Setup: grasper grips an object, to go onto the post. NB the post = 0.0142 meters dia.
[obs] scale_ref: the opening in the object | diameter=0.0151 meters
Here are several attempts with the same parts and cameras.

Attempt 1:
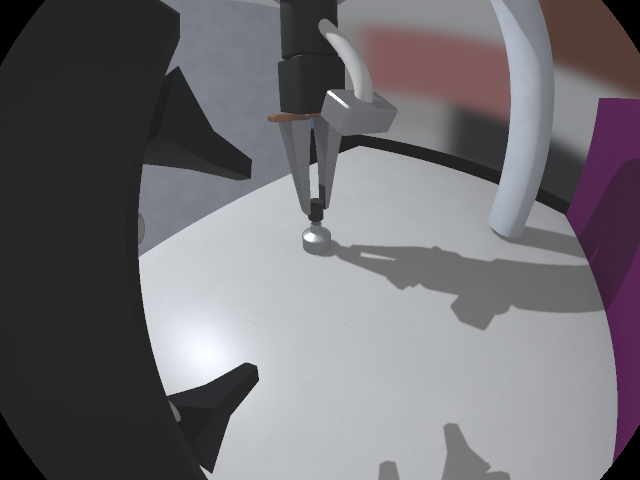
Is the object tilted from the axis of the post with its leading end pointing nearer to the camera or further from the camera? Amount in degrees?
0 degrees
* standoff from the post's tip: 8.1 mm

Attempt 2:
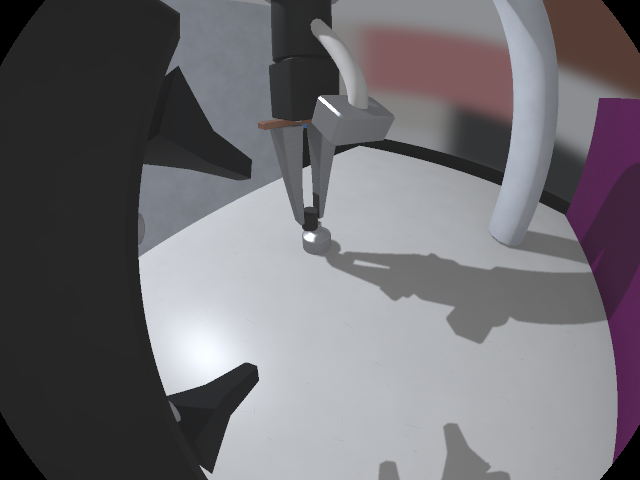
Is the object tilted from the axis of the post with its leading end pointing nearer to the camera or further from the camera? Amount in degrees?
2 degrees further
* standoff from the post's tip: 4.0 mm
